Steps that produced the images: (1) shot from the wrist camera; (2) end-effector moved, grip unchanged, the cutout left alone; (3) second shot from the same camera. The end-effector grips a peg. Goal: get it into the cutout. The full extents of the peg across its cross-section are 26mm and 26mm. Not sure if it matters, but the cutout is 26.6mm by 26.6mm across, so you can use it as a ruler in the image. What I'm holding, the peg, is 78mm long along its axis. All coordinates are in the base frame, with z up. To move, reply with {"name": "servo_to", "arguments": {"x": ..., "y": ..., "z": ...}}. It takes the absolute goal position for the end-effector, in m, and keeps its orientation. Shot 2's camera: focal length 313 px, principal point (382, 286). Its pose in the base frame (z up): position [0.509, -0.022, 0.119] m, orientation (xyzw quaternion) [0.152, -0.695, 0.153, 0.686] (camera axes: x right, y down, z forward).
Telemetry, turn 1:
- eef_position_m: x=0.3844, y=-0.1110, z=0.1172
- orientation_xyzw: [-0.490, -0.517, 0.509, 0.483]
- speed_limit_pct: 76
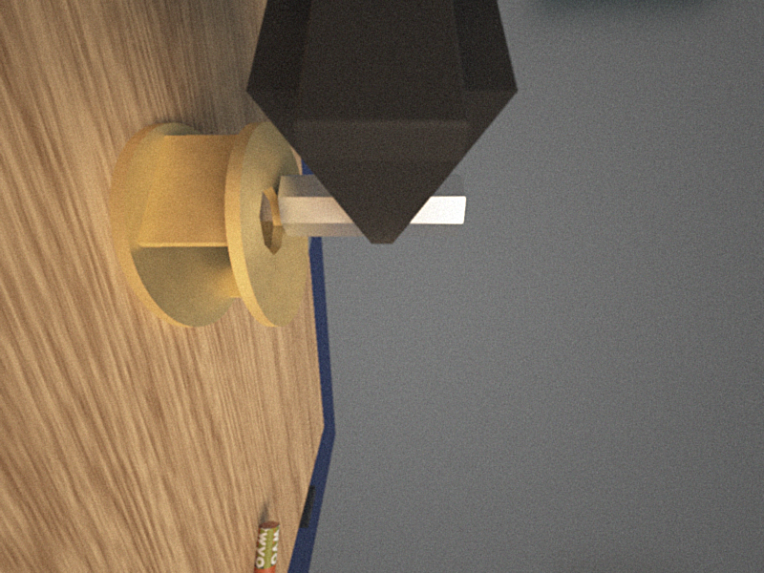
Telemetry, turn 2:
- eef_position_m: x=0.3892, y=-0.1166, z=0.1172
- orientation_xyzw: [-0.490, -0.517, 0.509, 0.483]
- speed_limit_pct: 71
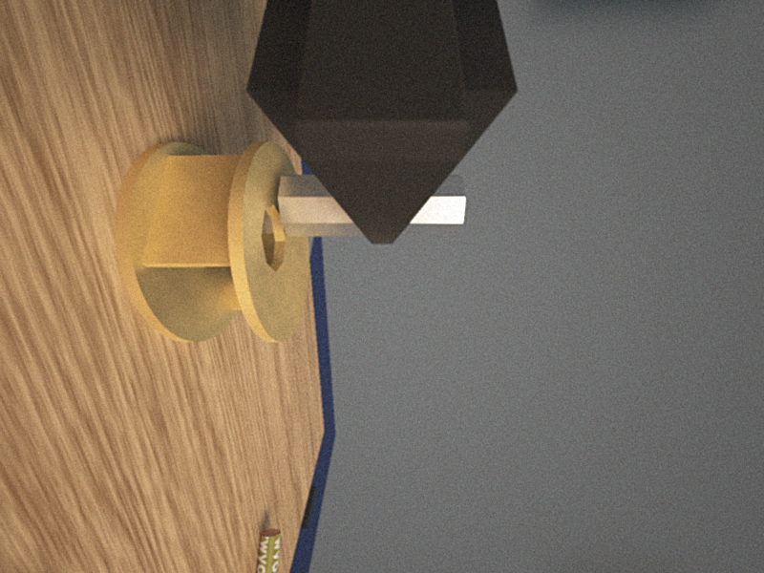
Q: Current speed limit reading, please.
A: 71%
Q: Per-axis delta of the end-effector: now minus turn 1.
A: x=0.0048, y=-0.0056, z=0.0000
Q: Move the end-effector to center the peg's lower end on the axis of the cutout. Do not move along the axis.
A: {"name": "servo_to", "arguments": {"x": 0.3904, "y": -0.0978, "z": 0.1172}}
